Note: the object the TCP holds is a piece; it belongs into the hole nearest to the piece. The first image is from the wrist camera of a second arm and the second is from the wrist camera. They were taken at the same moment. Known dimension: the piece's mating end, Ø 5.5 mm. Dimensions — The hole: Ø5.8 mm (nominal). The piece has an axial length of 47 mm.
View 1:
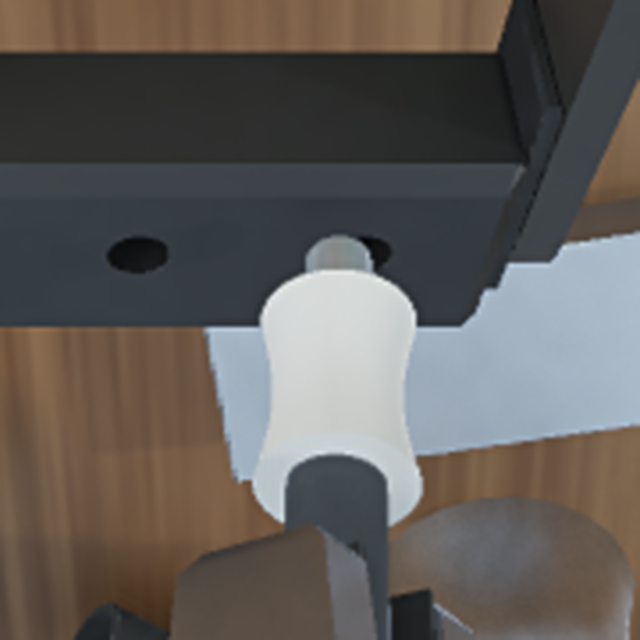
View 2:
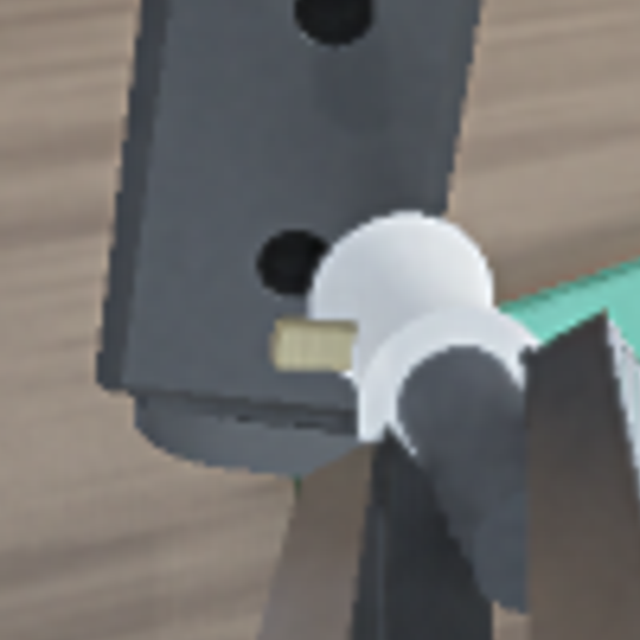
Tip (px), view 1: [339, 257]
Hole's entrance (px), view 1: [360, 256]
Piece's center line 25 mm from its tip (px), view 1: [336, 477]
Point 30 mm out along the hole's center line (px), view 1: [400, 543]
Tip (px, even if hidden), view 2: [378, 262]
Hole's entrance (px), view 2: [295, 265]
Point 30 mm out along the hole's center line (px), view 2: [298, 479]
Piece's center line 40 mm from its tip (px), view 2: [511, 499]
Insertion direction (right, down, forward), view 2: [-0.06, -0.39, 0.92]
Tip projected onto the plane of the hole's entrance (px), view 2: [376, 234]
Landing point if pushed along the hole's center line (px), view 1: [333, 218]
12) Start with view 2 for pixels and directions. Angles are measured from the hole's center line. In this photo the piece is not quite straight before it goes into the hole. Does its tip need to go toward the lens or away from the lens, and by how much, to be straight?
Toward the lens, 6.1°
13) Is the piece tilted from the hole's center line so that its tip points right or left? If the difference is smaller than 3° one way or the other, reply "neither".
Left
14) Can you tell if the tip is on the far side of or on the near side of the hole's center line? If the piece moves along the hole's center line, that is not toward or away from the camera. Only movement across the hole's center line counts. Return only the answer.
Near side
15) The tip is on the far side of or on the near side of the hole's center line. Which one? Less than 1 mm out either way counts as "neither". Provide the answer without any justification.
Near side
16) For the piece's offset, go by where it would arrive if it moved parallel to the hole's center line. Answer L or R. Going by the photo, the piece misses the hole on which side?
R
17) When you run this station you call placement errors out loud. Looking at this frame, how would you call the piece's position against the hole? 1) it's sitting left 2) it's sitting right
2
